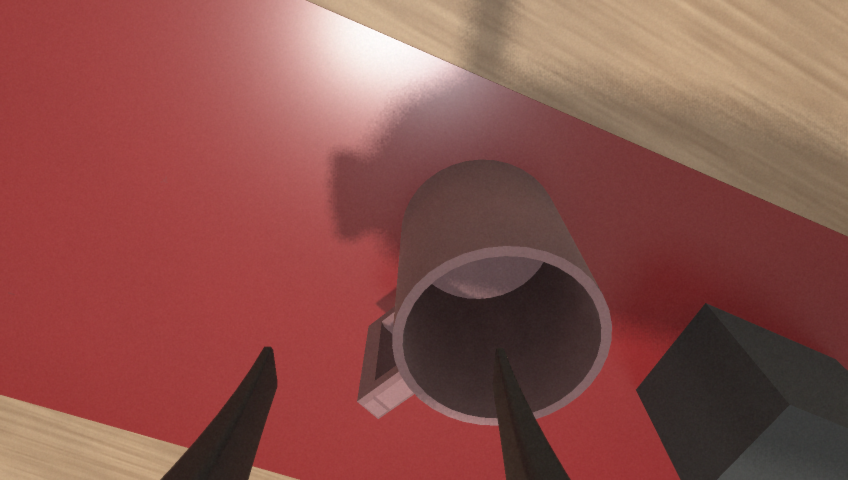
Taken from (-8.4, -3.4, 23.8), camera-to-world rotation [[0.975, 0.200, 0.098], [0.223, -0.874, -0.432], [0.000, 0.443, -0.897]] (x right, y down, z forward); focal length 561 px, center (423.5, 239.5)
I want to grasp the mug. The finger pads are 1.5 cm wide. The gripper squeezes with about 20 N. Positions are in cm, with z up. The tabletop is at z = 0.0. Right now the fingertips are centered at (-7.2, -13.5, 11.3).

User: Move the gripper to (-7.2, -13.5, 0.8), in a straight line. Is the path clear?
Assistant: No
